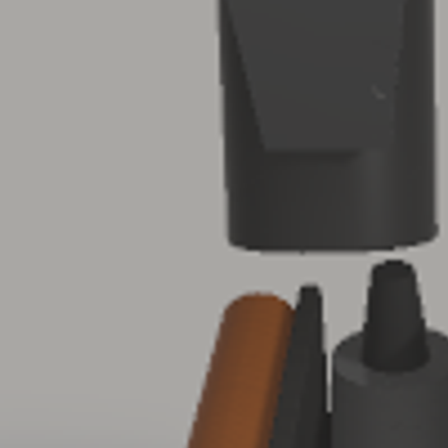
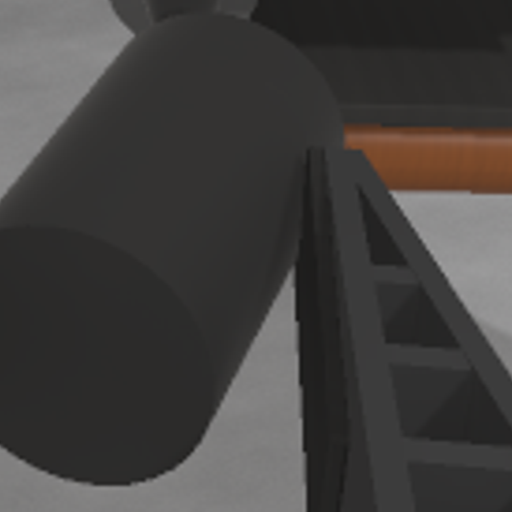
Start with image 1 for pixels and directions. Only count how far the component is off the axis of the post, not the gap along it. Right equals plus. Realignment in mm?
5.5 mm

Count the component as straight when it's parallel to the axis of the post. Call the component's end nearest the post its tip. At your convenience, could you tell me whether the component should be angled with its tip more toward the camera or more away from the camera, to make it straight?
Away

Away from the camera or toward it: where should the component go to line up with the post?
Away from it
